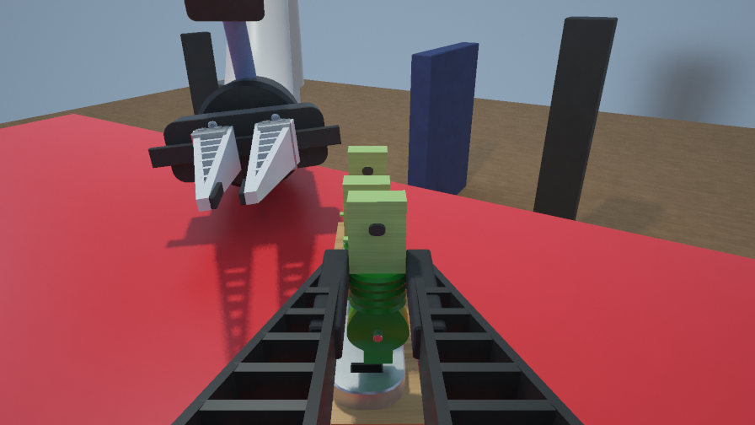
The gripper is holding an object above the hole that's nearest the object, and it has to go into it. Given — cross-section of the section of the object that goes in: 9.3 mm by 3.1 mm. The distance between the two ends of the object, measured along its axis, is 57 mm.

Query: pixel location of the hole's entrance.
(366, 367)

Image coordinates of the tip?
(378, 360)

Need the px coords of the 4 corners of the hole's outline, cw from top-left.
(352, 363), (381, 363), (381, 371), (351, 371)

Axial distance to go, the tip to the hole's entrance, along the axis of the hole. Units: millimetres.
2.5 mm

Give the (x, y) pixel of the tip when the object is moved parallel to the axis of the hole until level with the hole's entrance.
(378, 366)

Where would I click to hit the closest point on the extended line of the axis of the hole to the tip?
(366, 361)

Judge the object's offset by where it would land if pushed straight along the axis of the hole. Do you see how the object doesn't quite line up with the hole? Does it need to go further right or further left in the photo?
It needs to go further left.

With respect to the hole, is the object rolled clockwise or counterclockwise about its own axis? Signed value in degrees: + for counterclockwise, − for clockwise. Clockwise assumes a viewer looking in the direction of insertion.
0

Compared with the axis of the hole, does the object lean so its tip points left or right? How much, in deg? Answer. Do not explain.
0 degrees

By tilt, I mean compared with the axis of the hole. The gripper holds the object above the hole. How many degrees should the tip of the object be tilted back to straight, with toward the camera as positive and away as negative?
-3°

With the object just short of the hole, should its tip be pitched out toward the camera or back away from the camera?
Back away from the camera
